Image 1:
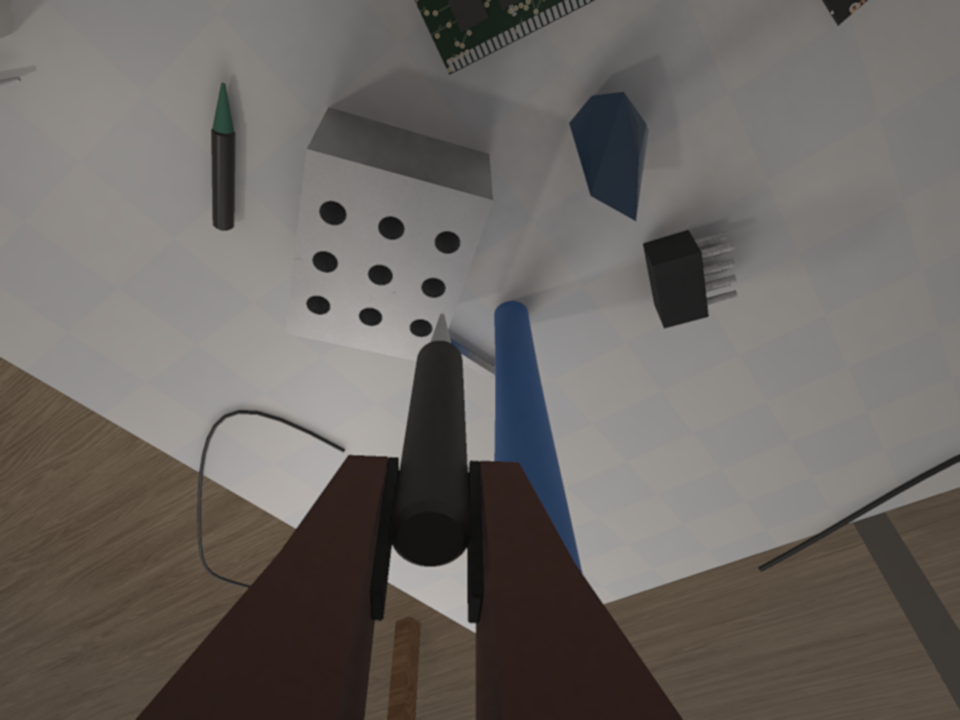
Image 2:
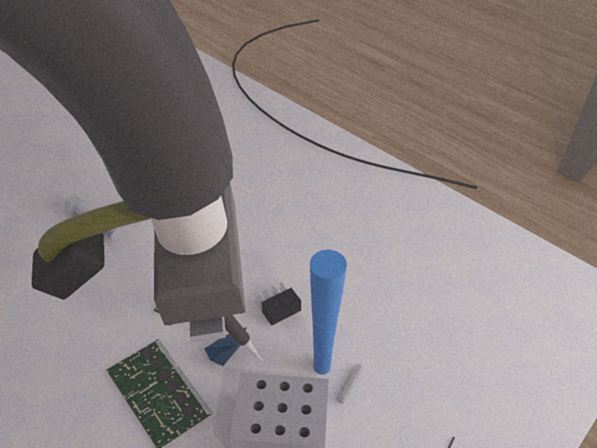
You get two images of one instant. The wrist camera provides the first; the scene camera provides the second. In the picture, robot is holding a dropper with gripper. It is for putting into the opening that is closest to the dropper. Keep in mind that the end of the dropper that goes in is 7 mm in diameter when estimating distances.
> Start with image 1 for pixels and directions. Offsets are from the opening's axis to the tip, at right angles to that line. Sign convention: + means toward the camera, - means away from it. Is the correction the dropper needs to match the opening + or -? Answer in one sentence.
The correction is +.
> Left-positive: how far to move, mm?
-0.6 mm
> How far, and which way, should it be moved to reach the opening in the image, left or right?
0.6 mm right
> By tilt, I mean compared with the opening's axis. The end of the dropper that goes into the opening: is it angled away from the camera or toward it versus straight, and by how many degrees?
Away from the camera, 20°
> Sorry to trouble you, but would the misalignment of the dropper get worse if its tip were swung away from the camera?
Yes
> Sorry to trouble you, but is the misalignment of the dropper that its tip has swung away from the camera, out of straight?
Yes
